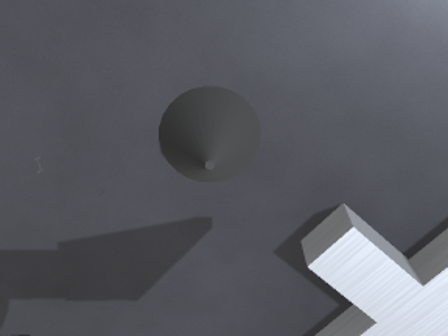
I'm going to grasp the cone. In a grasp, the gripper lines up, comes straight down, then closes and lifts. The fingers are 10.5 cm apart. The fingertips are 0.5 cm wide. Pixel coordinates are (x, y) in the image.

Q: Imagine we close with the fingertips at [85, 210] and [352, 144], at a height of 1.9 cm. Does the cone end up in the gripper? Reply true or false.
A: false
